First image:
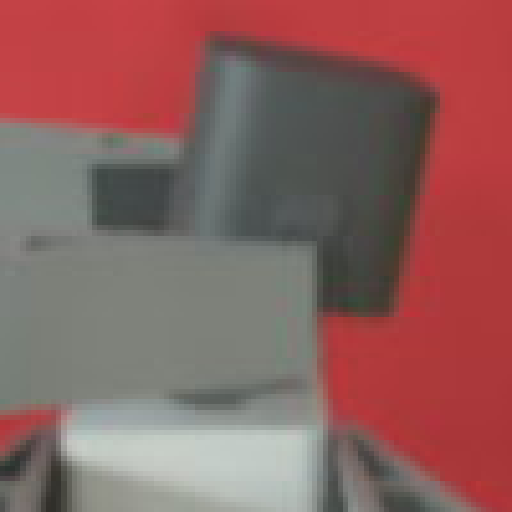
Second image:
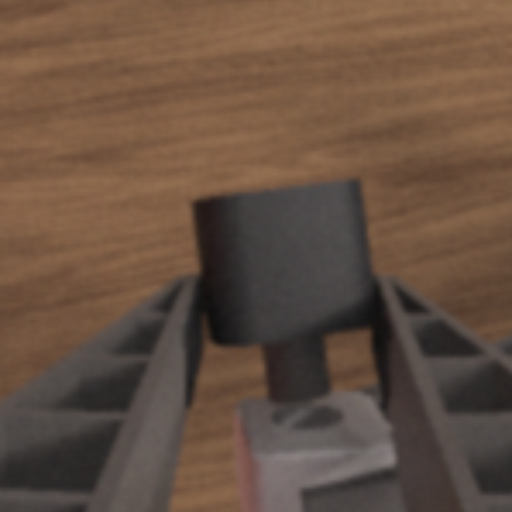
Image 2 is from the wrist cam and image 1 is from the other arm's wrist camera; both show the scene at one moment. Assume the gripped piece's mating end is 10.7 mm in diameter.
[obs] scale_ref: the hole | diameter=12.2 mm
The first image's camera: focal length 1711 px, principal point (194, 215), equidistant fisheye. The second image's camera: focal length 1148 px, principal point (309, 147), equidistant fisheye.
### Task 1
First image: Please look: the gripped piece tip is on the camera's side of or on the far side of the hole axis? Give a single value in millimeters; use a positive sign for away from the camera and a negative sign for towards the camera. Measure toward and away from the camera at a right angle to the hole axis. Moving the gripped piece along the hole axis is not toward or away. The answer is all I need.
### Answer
1
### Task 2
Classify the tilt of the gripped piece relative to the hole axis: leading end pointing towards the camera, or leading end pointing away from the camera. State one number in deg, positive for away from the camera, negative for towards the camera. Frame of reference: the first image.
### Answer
-5
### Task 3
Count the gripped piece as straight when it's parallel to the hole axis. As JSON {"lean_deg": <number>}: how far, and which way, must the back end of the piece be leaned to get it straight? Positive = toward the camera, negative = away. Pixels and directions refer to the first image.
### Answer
{"lean_deg": 5}
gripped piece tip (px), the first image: (254, 370)
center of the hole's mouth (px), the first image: (215, 389)
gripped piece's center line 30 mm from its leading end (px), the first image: (309, 105)
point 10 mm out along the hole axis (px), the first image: (215, 303)
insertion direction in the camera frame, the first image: [0.00, 0.96, 0.28]
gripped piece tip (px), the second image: (300, 397)
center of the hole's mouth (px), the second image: (307, 416)
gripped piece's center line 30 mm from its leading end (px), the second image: (277, 219)
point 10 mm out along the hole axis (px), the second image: (306, 358)
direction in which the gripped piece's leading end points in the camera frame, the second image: [0.13, 0.99, -0.06]
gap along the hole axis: 2 mm
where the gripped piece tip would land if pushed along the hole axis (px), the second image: (300, 408)
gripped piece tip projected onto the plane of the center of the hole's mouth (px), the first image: (254, 387)
